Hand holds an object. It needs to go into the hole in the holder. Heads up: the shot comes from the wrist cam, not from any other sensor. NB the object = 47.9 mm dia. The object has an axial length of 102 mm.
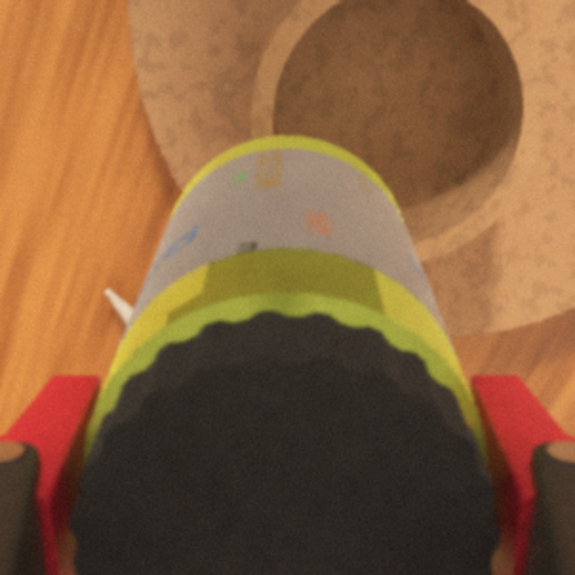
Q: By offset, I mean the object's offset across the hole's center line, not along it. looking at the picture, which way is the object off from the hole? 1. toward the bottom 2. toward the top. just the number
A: 1
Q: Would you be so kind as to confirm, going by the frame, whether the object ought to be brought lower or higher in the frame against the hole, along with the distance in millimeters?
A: Higher, 19.6 mm
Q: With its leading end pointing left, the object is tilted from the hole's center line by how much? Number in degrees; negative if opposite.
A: 0
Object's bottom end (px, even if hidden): [286, 258]
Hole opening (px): [397, 122]
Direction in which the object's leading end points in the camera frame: [0.00, -0.49, 0.87]
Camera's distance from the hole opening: 22.8 cm
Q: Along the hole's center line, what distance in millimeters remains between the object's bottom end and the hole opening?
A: Hard to tell when looking along the axis: roughly 29 to 53 mm. A side view would help.
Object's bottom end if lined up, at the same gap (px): [417, 156]
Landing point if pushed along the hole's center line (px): [286, 210]
